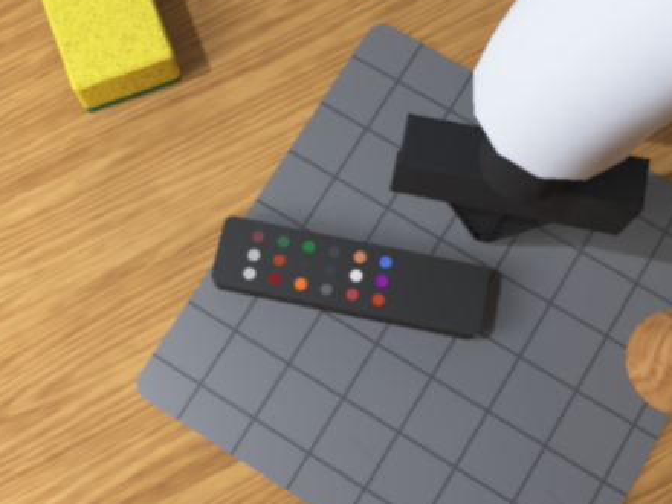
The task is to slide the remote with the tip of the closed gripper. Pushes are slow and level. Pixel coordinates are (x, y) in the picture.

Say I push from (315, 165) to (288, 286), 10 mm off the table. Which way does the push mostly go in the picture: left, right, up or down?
down

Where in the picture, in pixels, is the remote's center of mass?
(349, 277)

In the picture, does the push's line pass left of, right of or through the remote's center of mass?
Left of it

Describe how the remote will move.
It slides, and turns counterclockwise by about 25° (seen from above).
